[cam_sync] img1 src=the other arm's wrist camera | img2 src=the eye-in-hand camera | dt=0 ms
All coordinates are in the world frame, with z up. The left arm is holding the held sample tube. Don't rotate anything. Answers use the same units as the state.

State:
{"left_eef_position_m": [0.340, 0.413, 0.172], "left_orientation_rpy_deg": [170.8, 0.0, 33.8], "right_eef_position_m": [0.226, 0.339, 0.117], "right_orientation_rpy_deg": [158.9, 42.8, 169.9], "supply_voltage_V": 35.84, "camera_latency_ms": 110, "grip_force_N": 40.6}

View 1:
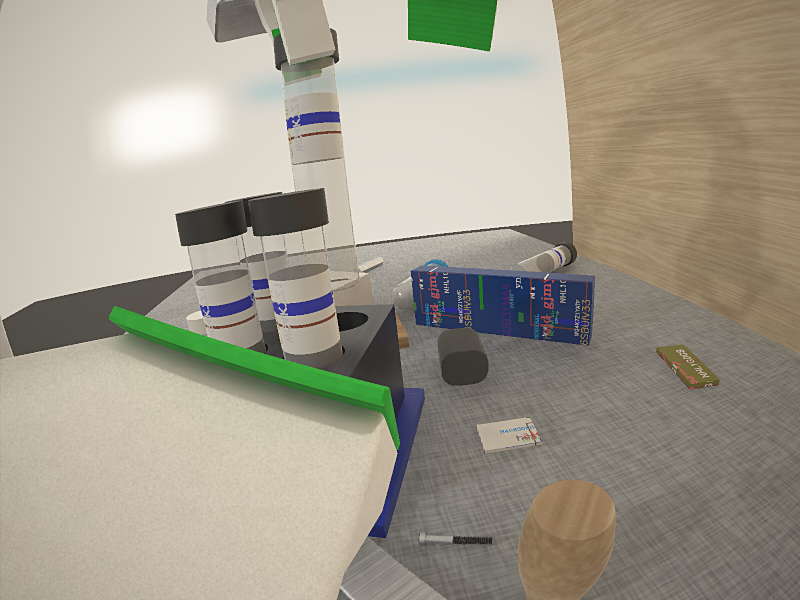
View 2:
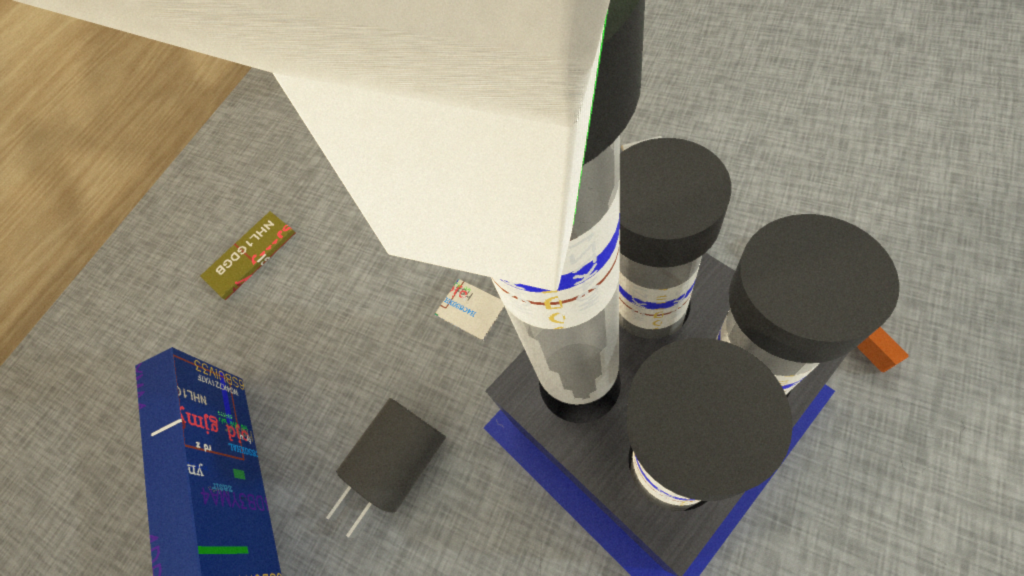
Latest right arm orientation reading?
[158.9, 42.8, 169.9]
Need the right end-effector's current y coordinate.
0.339
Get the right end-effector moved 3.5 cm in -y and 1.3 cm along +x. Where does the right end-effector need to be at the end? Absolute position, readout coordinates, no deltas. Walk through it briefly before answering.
Now at [0.226, 0.339, 0.117]
Move by [0.013, -0.035, 0.000]
x: 0.226 + 0.013 = 0.239
y: 0.339 - 0.035 = 0.304
z: 0.117 + 0.000 = 0.117
Answer: [0.239, 0.304, 0.117]
